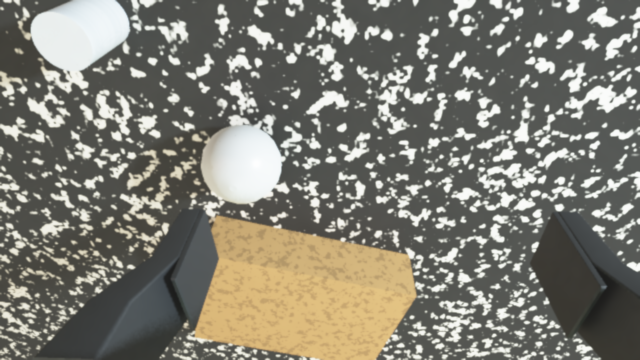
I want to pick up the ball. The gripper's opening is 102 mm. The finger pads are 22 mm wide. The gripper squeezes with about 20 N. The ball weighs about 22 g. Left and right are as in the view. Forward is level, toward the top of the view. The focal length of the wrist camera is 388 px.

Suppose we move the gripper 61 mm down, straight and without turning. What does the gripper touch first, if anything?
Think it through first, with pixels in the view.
Path of the gripper's tip: [372, 236] to [364, 137]
Height above the table: 101 mm to 40 mm
Nothing is in the way.
Answer: Nothing
